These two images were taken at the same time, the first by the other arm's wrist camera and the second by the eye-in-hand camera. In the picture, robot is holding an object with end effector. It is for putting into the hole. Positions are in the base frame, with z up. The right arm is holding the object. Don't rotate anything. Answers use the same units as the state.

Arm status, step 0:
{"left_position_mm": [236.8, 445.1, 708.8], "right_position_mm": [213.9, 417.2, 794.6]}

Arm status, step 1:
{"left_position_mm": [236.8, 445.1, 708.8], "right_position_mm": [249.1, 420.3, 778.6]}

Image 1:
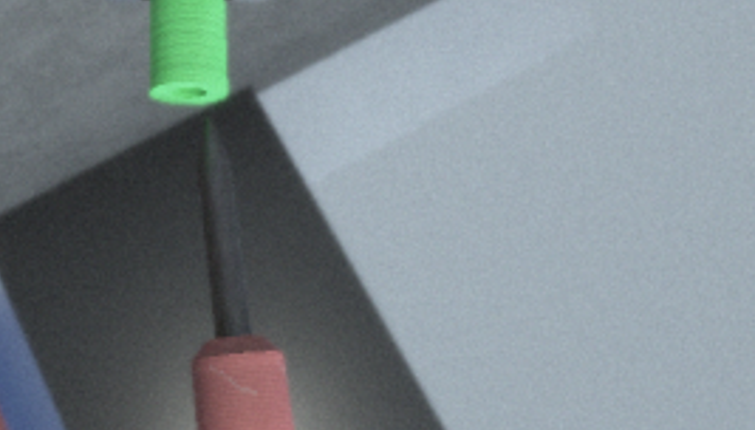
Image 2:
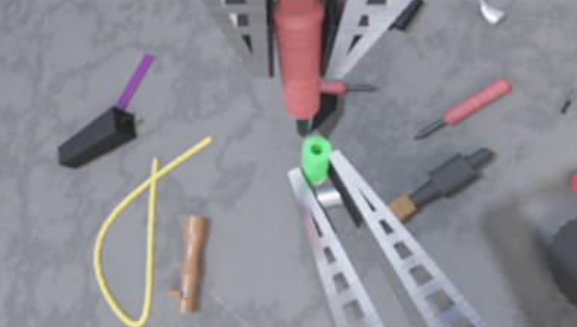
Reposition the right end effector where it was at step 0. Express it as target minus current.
[-35.2, -3.1, 16.0]
